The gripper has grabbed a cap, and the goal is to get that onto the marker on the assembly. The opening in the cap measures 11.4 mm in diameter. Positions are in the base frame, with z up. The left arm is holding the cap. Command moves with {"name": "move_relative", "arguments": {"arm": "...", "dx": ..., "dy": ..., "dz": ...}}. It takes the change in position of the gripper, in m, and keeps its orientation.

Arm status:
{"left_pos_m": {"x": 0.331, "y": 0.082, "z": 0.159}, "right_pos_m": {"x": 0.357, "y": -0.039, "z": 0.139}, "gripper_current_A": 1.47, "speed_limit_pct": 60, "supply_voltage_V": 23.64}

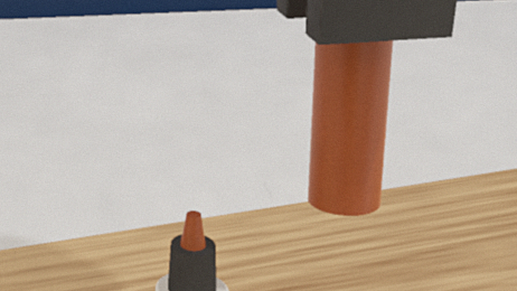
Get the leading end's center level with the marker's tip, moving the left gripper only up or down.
{"name": "move_relative", "arguments": {"arm": "left", "dx": 0.000, "dy": 0.000, "dz": -0.002}}

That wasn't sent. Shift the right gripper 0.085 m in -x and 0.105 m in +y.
{"name": "move_relative", "arguments": {"arm": "right", "dx": -0.085, "dy": 0.105, "dz": 0.000}}

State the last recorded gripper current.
1.47 A
